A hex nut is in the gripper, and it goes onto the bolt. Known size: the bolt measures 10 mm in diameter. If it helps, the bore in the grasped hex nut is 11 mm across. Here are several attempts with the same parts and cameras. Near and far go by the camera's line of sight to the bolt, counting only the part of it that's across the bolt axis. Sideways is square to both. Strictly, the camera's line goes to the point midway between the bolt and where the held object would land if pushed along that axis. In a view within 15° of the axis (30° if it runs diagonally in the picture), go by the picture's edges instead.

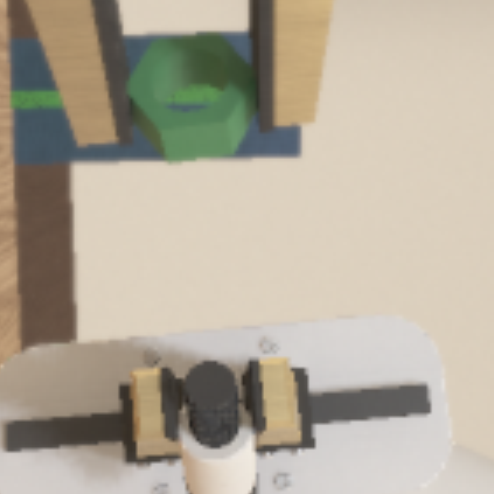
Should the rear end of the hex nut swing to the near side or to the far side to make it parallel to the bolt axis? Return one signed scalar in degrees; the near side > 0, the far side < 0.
-0.9
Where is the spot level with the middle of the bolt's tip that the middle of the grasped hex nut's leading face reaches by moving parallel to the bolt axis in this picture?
[215, 317]
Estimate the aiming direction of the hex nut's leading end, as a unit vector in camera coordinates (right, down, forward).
[0.13, 0.54, 0.83]

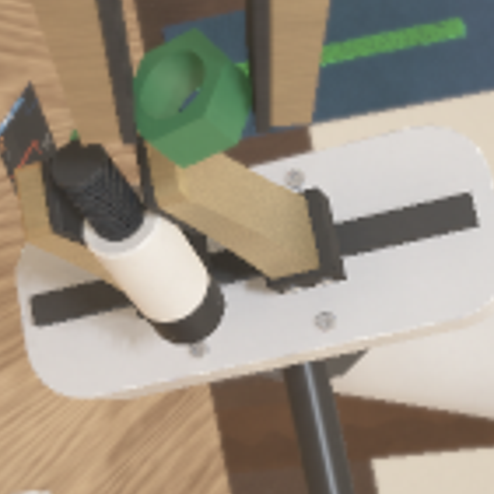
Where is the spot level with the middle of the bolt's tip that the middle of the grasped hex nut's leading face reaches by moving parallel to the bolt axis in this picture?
[234, 164]
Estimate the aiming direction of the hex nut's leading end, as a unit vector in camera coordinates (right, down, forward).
[0.58, 0.43, 0.69]
